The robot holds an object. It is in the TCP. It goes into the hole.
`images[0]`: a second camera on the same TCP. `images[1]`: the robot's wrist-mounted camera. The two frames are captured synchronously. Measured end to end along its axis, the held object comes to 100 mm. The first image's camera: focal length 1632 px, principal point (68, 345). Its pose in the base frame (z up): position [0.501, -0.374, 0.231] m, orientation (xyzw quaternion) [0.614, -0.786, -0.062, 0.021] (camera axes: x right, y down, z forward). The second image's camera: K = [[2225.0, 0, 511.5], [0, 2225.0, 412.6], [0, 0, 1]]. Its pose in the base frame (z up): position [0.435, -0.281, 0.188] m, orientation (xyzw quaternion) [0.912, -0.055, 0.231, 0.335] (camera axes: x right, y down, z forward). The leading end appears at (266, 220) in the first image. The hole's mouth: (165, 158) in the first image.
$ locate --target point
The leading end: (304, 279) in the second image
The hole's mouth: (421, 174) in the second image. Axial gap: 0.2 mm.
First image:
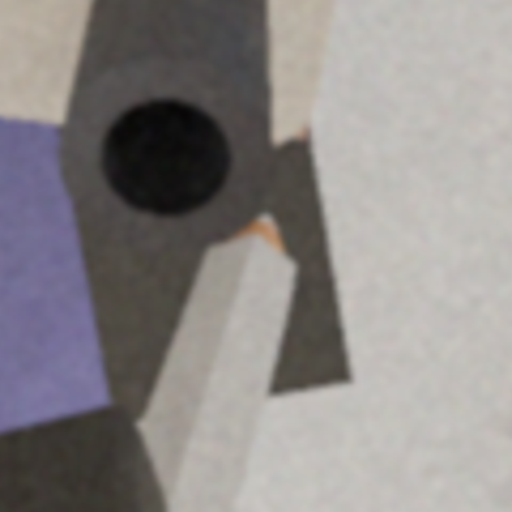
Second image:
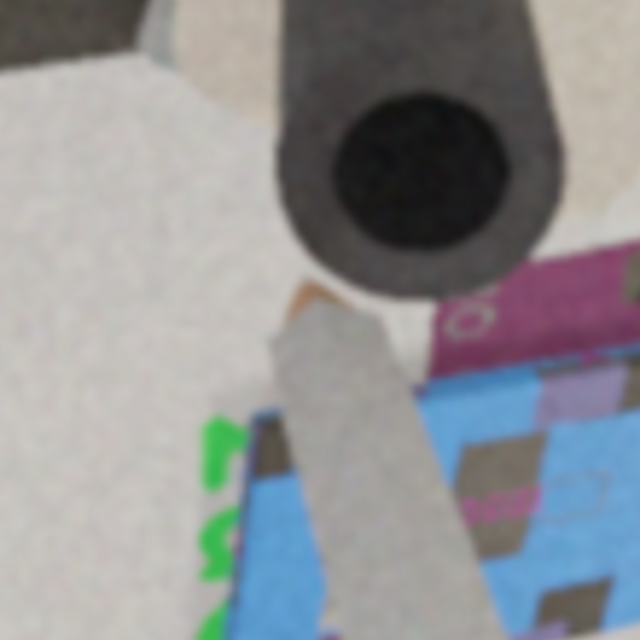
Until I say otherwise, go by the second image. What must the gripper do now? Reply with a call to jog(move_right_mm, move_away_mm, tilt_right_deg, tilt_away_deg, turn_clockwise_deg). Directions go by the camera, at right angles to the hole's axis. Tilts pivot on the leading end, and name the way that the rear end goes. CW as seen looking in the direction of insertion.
jog(9.5, -8.5, -7, 6, 0)
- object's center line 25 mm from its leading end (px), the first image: (235, 319)
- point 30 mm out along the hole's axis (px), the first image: (151, 302)
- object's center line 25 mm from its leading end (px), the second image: (347, 412)
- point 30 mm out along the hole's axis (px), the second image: (442, 368)
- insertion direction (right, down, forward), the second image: [-0.08, -0.52, 0.85]
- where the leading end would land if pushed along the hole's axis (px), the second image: (304, 278)
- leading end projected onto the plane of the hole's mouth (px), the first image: (266, 219)

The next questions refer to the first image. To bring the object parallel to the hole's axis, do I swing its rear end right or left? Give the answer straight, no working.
right

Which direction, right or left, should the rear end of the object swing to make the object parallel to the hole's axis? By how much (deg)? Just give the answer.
7° right
